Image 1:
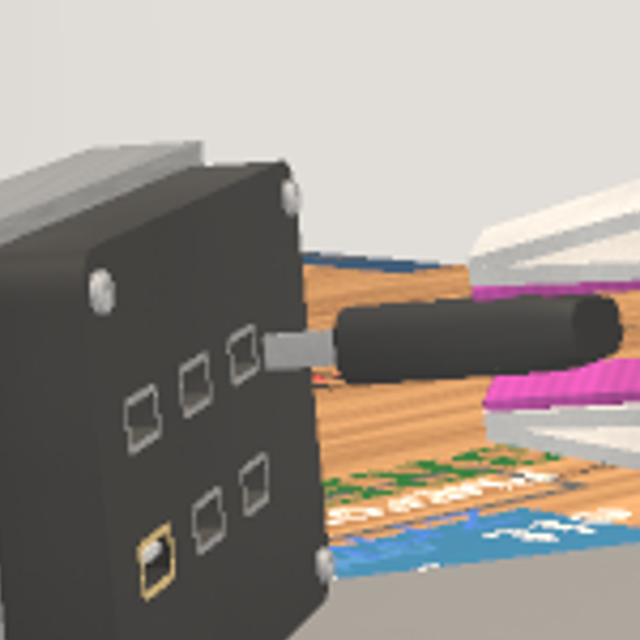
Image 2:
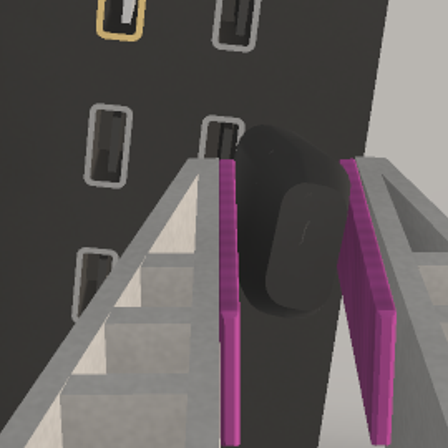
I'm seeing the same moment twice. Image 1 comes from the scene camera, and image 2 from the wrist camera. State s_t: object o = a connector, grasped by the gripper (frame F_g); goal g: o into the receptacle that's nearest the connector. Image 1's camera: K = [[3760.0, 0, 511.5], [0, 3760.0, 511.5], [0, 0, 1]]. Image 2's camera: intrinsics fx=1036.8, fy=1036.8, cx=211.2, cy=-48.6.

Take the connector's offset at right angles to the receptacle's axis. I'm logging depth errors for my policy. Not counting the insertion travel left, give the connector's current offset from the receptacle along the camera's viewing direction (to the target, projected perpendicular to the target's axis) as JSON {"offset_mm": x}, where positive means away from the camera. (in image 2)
{"offset_mm": -2.9}
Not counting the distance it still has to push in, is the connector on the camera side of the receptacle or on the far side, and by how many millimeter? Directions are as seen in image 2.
On the camera side, 2.9 mm.
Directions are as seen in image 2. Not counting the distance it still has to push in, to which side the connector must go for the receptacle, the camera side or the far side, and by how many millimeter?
To the far side, 2.9 mm.
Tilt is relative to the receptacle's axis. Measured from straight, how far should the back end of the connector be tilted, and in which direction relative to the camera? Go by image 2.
17°, away from the camera
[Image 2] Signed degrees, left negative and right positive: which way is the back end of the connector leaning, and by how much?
+6°
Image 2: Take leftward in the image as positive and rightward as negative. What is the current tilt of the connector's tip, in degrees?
6°
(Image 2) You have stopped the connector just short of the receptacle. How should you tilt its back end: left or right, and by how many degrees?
Left, 6°
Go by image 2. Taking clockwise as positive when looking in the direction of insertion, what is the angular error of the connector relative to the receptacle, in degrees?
7°
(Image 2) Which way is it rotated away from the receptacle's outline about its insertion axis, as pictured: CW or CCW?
CW
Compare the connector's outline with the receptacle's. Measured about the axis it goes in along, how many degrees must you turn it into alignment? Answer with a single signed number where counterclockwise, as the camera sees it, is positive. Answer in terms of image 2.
+7 degrees
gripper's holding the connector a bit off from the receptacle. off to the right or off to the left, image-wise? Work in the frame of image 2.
to the right
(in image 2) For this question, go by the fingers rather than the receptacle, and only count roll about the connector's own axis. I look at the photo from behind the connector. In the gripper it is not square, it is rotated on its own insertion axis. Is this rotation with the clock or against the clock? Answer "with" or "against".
with
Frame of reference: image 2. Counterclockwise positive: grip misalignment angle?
-13°
